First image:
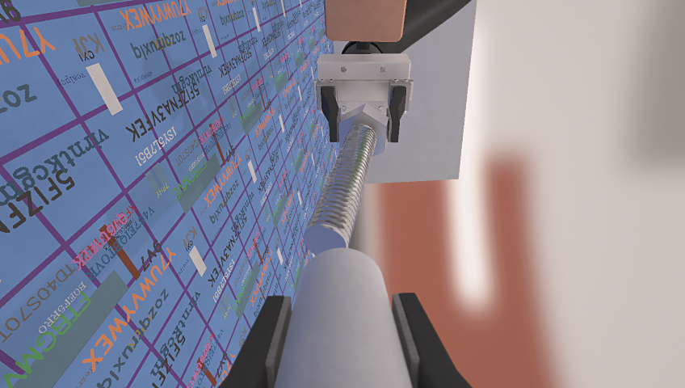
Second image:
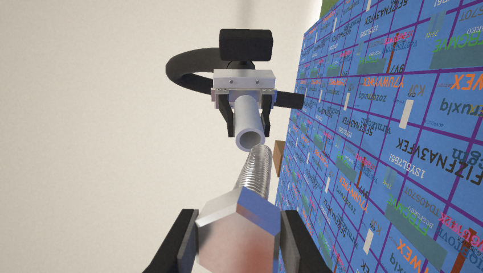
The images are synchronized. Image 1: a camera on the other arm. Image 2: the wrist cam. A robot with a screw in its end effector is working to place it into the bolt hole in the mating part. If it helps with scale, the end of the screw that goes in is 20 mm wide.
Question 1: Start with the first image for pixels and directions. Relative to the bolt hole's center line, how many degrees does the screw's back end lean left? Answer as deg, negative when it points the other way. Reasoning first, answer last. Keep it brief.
Tip at (325, 243)
50 mm back along its center line: (347, 178)
If it were straight, that would be at (328, 208)
The difference has a component of 17.6 px right
At about 1.81 px/mm, that's 17.6 / 1.81 = 9.7 mm
Its back end leans asin(9.7 / 50) = 11° that way, so its tip points left
=> -11
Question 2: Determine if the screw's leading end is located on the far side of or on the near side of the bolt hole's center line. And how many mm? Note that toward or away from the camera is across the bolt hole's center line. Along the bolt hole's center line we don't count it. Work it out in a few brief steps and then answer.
The first image: tip at (325, 243), bolt hole at (341, 287)
The second image: tip at (261, 154), bolt hole at (250, 140)
Let g be the gap along the axis, d the offset away from the first image's camera, and s the offset to the right in the first image
s ≈ -6.8 mm
In the first image it looks 17.6 mm out along the axis: 0.51 g - 0.86 d - 0.05 s = 17.6
In the second image it looks 13.4 mm out along the axis: 0.59 g + 0.8 d - 0.08 s = 13.4
Solving: g = 27.2 mm, d = -4.0 mm
=> 4.0 mm to the near side
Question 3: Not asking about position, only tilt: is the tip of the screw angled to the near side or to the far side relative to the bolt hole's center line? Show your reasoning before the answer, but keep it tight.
Tip at (325, 243)
50 mm back along its center line: (347, 178)
If it were straight, that would be at (328, 208)
The difference has a component of 32.9 px to the near side
At about 1.76 px/mm, that's 32.9 / 1.76 = 18.7 mm
Its back end leans asin(18.7 / 50) = 22° that way, so its tip points to the far side
=> far side
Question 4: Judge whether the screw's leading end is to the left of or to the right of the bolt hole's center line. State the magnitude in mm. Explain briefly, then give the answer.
Tip at (325, 243), bolt hole at (341, 287)
Gap along the axis ≈ 27.2 mm
Pushed straight in, it lands at (321, 275)
Its miss has a component of 20.4 px left
Scale that way ≈ 2.98 px/mm
Offset = 20.4 / 2.98 = 6.8 mm
=> 6.8 mm left
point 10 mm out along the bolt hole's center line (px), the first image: (341, 272)
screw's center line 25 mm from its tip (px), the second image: (258, 164)
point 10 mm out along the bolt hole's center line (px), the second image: (251, 146)
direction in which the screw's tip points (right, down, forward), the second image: [0.15, -0.23, 0.96]
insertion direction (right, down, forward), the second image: [-0.06, -0.57, 0.82]
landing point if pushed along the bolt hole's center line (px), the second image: (257, 136)
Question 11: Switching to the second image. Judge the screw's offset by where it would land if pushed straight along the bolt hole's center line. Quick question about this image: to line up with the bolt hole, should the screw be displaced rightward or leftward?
It should be displaced leftward.
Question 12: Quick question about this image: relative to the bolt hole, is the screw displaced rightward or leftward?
It's displaced rightward.
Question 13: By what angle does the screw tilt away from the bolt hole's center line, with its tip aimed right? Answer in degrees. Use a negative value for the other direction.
8
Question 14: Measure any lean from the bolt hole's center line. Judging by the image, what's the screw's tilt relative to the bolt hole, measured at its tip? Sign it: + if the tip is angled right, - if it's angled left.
8°
